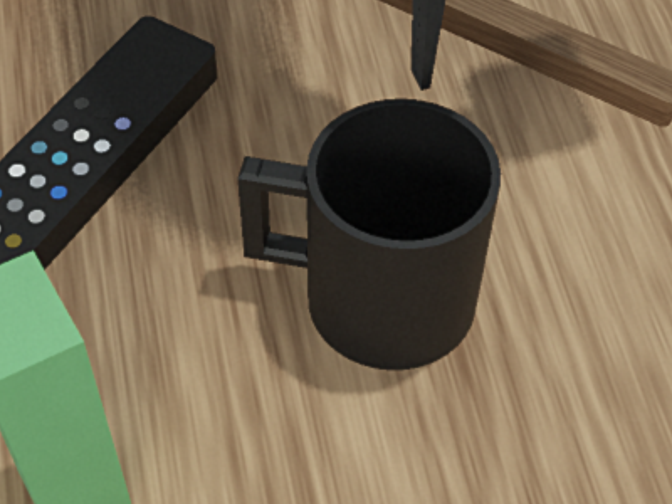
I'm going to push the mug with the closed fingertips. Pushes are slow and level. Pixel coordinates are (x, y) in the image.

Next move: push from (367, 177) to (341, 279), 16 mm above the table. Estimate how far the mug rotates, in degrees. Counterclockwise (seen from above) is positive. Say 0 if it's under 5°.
27
